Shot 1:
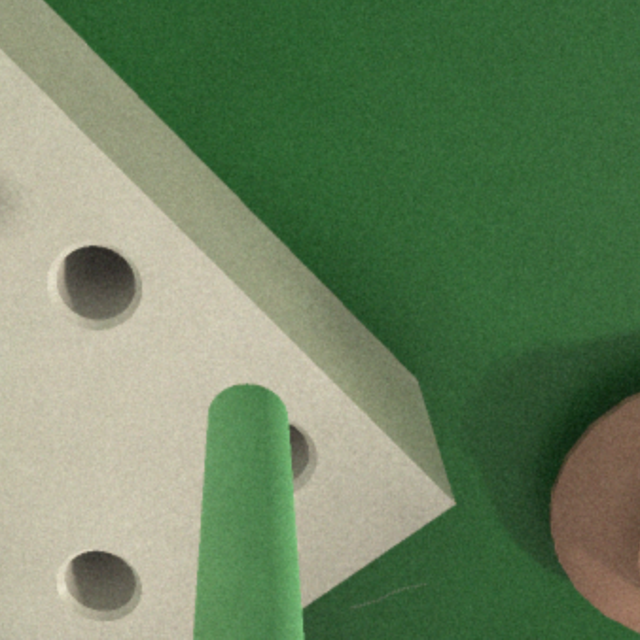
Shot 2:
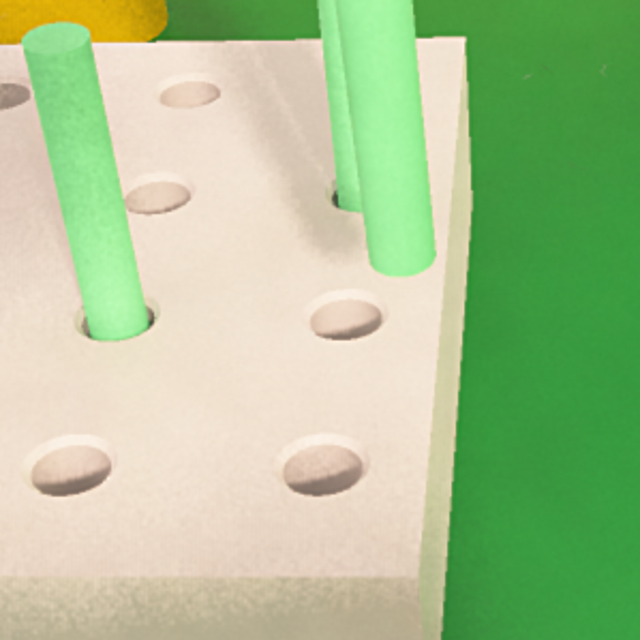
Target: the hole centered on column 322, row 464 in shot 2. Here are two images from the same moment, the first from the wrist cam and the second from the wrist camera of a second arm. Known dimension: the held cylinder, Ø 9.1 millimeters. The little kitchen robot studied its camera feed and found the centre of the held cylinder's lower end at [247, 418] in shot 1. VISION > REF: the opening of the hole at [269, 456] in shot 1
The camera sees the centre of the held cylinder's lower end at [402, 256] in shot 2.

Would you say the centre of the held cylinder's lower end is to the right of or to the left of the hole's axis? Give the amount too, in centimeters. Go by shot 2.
1.37 cm right
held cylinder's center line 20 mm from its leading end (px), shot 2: [387, 126]
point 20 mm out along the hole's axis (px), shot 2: [307, 345]
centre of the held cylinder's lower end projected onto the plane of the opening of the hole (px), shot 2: [412, 391]
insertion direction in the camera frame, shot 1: [0.13, -0.29, 0.95]
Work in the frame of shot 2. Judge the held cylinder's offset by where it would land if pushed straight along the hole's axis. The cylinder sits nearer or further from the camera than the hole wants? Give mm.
Further, 14.3 mm.
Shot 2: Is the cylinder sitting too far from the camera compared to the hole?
Yes
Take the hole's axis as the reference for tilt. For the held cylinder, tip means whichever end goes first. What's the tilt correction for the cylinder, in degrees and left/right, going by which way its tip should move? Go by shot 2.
2° left
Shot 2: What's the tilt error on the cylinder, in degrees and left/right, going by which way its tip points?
2° right
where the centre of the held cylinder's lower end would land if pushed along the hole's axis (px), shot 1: [251, 330]
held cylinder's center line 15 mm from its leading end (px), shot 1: [247, 505]
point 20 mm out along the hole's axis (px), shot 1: [269, 548]
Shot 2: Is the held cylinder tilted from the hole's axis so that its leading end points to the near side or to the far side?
far side
